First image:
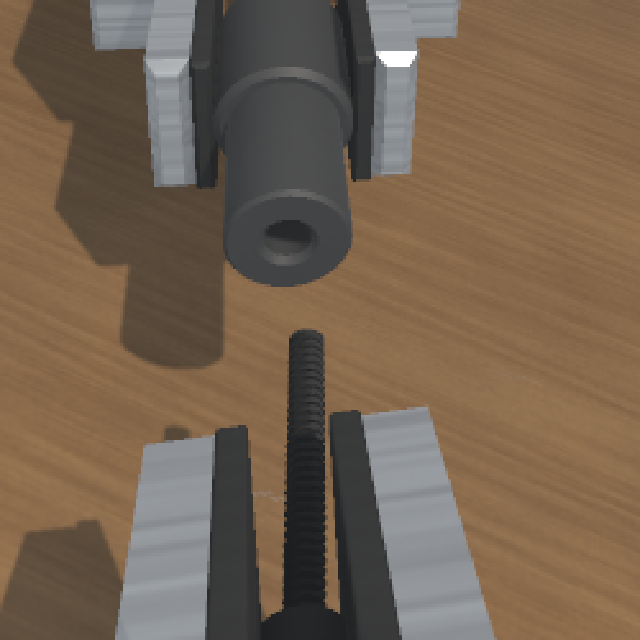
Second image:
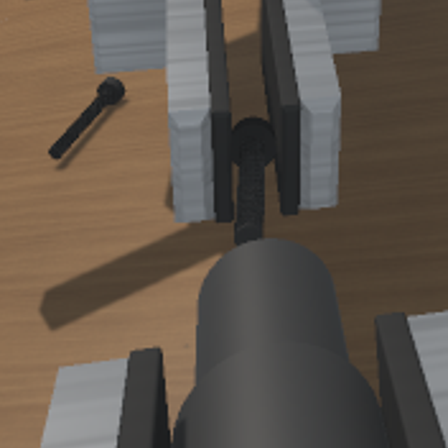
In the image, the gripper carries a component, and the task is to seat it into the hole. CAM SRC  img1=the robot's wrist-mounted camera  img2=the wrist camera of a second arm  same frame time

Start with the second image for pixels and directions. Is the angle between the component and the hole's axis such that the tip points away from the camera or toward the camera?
Toward
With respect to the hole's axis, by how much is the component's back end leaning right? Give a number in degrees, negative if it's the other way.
3
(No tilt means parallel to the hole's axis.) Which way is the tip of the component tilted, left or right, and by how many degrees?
Left, 3 degrees
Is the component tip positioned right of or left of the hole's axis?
Left
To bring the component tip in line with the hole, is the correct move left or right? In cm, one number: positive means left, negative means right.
-0.13
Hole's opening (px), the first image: [288, 242]
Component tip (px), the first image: [306, 339]
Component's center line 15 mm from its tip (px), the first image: [305, 525]
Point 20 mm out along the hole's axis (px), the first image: [295, 446]
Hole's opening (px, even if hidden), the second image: [266, 301]
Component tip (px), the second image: [248, 239]
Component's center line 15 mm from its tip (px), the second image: [251, 171]
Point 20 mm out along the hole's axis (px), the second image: [257, 190]
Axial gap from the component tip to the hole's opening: 1.06 cm
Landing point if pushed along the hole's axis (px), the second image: [252, 303]
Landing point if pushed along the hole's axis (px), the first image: [301, 242]
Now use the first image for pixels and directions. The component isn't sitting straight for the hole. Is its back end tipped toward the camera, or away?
Away
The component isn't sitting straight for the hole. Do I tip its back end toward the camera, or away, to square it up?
Toward
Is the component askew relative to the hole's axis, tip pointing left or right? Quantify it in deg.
Right, 3°
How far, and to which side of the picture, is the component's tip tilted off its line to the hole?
3° to the right
